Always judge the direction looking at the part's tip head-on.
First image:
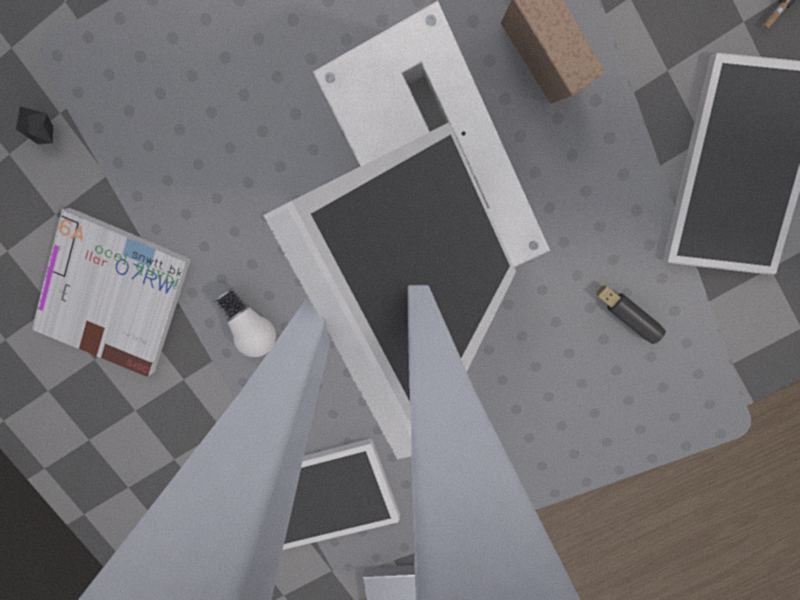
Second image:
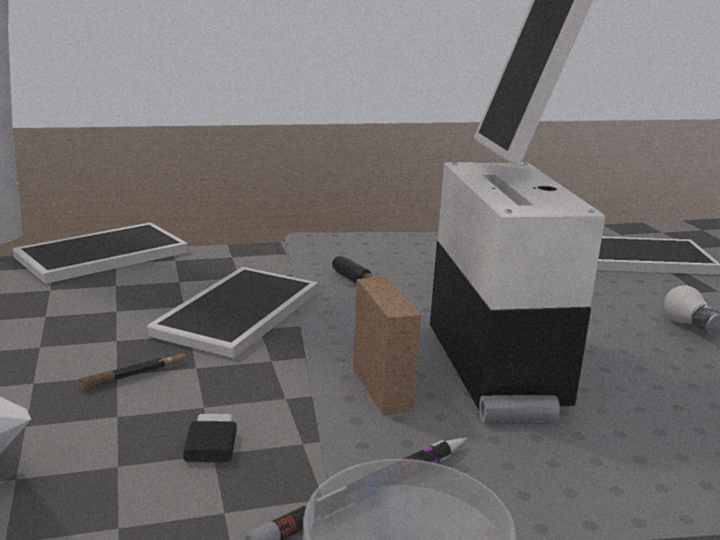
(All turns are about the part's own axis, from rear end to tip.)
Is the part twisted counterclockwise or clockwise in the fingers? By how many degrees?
clockwise, 28°
